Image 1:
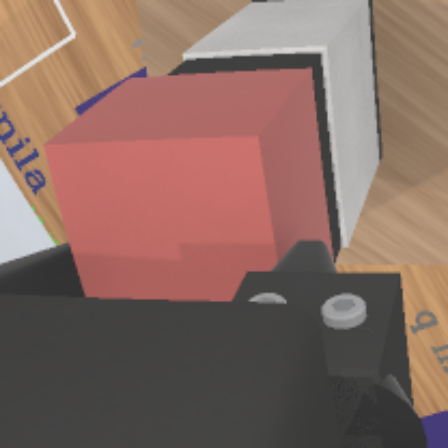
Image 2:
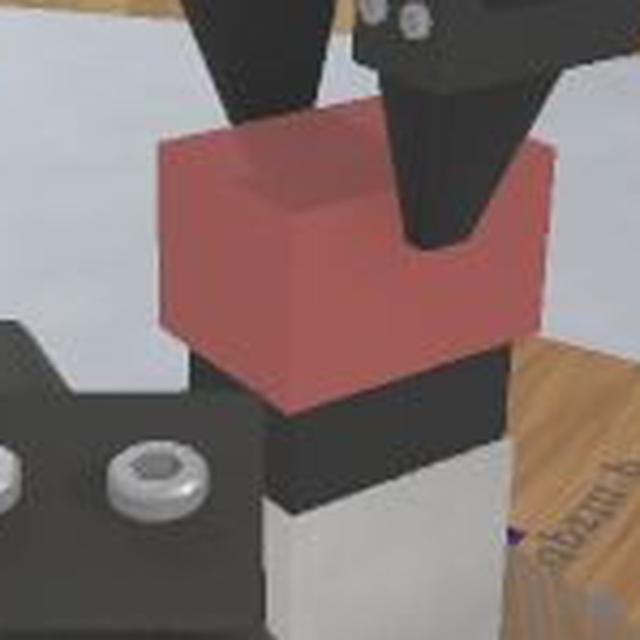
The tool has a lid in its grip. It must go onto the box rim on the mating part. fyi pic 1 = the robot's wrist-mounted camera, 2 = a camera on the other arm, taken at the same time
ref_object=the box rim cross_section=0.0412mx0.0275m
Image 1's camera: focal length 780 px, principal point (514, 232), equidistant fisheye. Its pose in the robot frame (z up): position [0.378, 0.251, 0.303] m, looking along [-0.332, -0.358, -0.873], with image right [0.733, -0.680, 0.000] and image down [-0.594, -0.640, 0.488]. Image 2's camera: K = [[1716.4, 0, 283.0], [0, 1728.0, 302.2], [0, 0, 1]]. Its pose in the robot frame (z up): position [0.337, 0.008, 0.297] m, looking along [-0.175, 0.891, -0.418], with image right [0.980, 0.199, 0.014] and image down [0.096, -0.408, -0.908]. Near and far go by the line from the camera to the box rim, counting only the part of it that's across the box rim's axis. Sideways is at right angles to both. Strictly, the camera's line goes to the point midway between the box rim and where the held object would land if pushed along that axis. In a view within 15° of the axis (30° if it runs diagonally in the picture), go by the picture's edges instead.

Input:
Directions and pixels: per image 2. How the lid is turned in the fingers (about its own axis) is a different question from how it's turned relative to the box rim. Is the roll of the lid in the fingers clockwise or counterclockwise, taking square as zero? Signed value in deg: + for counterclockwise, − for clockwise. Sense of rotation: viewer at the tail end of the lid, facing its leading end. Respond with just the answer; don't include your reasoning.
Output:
0
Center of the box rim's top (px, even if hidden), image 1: (239, 191)
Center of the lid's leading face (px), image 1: (236, 198)
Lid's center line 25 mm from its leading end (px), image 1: (187, 272)
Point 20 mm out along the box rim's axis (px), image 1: (202, 247)
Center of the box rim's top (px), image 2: (351, 342)
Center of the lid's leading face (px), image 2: (349, 330)
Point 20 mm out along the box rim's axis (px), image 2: (355, 219)
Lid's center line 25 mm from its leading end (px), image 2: (355, 175)
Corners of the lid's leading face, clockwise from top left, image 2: (159, 328), (400, 260), (540, 333), (288, 416)
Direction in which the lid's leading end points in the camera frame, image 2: [-0.02, 0.91, 0.42]
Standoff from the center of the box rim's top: 2.0 mm
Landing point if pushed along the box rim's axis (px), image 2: (349, 343)
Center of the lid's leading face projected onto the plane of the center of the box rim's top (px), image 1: (240, 193)
